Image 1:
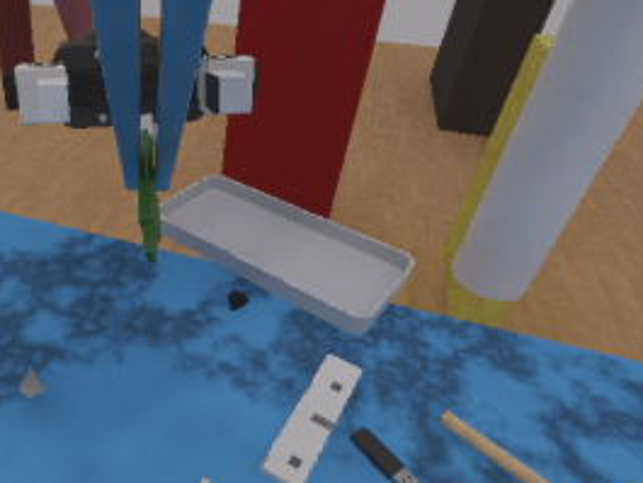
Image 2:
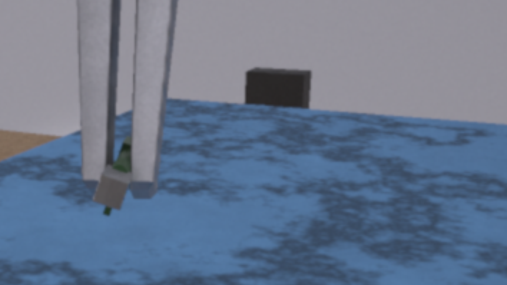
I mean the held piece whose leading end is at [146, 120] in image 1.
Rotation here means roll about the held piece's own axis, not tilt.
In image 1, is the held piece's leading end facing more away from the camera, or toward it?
away

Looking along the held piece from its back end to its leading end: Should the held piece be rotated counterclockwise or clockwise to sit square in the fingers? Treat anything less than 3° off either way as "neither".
clockwise

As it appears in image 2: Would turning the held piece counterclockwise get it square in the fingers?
yes

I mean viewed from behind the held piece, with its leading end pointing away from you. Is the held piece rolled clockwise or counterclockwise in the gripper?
counterclockwise

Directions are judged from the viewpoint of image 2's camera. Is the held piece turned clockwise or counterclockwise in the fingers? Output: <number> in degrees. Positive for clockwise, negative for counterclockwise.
18
